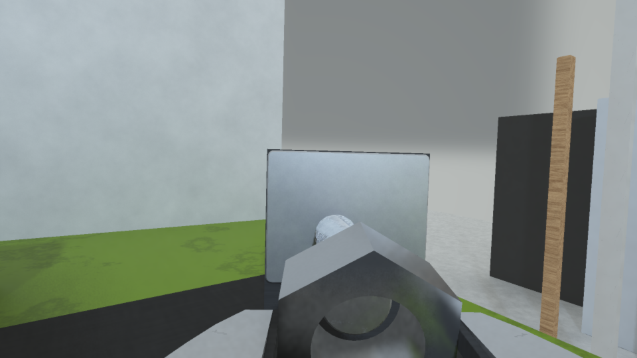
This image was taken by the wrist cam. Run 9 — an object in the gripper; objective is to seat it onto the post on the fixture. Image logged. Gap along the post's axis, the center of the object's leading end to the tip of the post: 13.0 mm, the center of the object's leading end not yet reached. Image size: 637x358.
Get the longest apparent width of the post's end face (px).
70 px

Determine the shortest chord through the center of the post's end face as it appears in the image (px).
67 px

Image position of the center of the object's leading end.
(355, 299)

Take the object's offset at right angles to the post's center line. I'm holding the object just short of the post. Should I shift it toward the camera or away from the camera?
I should shift it away from the camera.

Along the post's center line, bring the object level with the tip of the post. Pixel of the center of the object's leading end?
(350, 281)

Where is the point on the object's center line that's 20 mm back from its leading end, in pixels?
(368, 348)

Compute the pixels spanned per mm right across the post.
3.2

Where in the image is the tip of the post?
(355, 300)

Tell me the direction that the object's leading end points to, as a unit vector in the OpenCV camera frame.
[-0.02, -0.15, 0.99]

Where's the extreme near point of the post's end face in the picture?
(345, 267)

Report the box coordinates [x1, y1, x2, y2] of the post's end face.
[321, 266, 390, 333]

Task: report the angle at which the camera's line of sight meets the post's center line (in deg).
25 degrees

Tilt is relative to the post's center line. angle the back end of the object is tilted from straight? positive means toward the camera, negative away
-6°

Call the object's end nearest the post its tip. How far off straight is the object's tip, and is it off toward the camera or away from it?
6°, toward the camera

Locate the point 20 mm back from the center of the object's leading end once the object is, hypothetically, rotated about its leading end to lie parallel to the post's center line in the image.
(368, 339)
